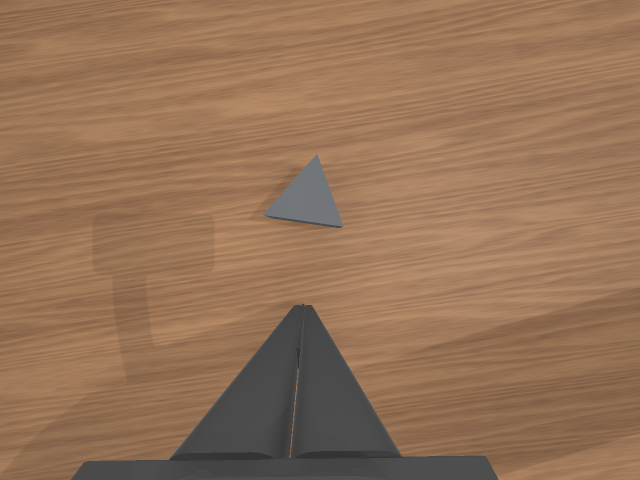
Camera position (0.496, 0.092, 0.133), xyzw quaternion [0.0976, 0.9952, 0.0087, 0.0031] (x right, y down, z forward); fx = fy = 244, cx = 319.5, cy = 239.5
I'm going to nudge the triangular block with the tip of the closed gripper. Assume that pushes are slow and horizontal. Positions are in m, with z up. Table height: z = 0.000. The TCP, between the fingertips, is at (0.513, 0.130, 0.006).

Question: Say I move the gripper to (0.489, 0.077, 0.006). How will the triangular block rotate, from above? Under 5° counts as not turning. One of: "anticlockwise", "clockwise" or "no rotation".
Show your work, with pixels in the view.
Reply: The push goes from (303, 313) to (328, 204).
In the view, it goes mostly up.
The center of mass is at (309, 202).
The push's line passes right of the center of mass.
Pushing up, right of the center of mass, turns it counterclockwise.
Answer: anticlockwise
